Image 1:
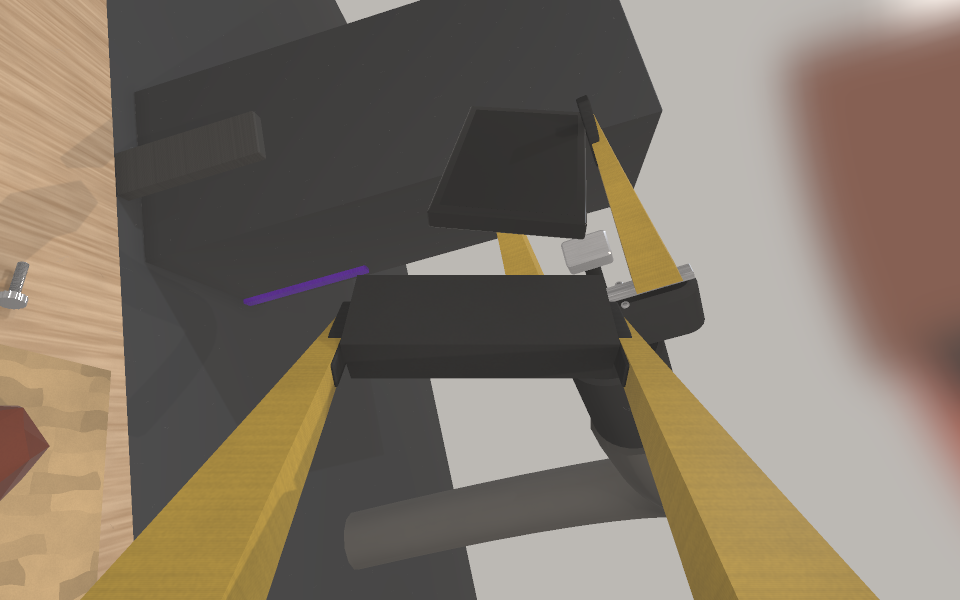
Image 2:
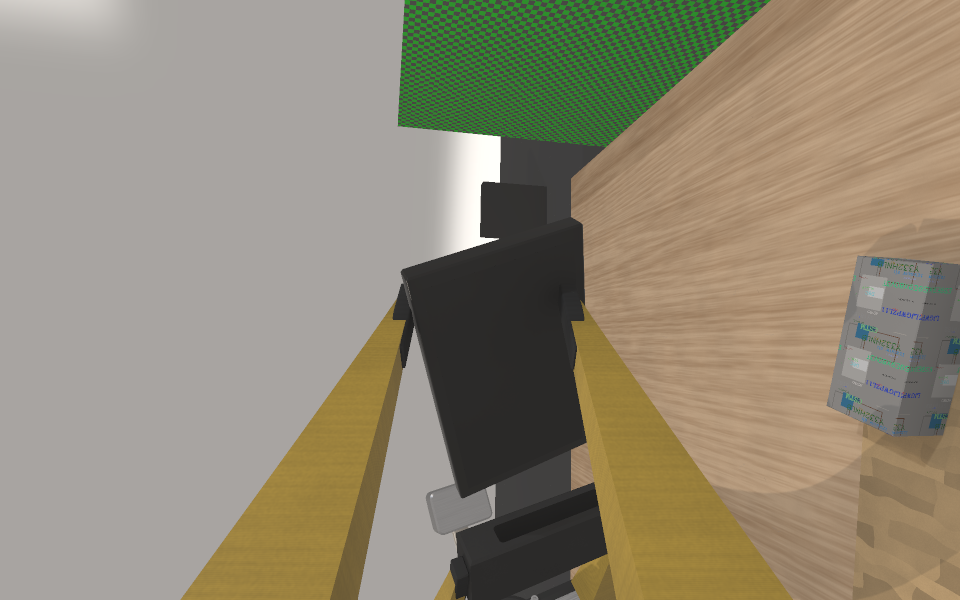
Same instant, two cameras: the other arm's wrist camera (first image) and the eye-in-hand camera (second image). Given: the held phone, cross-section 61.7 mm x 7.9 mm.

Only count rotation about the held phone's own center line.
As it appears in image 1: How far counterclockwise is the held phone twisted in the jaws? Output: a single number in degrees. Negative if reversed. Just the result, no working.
-23.6
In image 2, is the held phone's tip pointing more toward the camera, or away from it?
away
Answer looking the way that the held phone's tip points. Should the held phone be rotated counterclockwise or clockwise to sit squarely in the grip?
clockwise
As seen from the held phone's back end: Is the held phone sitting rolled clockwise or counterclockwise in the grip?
counterclockwise
